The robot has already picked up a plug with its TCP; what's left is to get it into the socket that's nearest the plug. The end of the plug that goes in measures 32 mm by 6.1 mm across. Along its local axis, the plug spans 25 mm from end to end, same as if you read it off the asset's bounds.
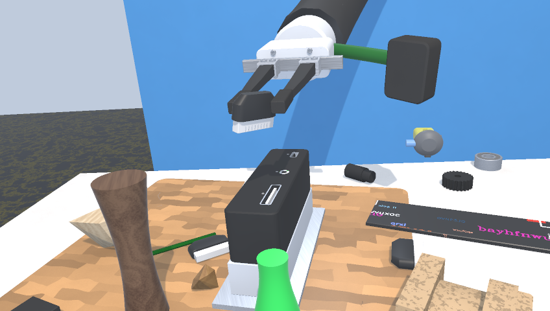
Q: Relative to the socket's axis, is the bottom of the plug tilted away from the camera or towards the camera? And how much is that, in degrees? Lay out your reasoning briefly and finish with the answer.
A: If it were straight, the plug would be seen about 75° from end-on
It's seen about 73° from end-on
Its upper end leans 75 - 73 = 2° towards the camera, so its bottom points away from the camera
Answer: away, 2 deg
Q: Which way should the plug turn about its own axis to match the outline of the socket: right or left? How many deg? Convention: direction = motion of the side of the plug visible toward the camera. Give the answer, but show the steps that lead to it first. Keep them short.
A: Across its bottom, its midline runs from (234, 132) to (270, 126)
Matched to the socket, that would run from (246, 135) to (259, 123)
So it's rolled about 32° left
Answer: right, 32 deg
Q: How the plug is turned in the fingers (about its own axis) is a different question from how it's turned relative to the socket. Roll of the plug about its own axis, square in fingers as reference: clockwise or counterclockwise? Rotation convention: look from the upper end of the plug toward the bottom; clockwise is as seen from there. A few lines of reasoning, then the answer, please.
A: Across its bottom, its midline runs from (234, 132) to (270, 126)
Square in the fingers, that would run from (246, 135) to (259, 123)
So it's rolled about 31° clockwise
Answer: clockwise
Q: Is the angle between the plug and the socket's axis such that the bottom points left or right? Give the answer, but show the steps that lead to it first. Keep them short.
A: Bottom at (253, 129)
20 mm back along its center line: (255, 100)
If it were straight, that would be at (250, 100)
The difference has a component of 5.1 px right
At about 1.51 px/mm, that's 5.1 / 1.51 = 3.4 mm
Its upper end leans asin(3.4 / 20) = 10° that way, so its bottom points left
Answer: left
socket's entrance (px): (271, 194)
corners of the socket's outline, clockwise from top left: (272, 185), (280, 185), (269, 204), (260, 203)
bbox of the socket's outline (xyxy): [260, 185, 280, 204]
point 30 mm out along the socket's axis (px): (268, 155)
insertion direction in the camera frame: [0.07, 0.94, 0.33]
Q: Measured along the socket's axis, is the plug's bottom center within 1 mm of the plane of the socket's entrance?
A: no
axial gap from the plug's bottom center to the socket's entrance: 50.1 mm
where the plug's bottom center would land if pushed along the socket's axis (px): (259, 196)
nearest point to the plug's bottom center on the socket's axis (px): (265, 127)
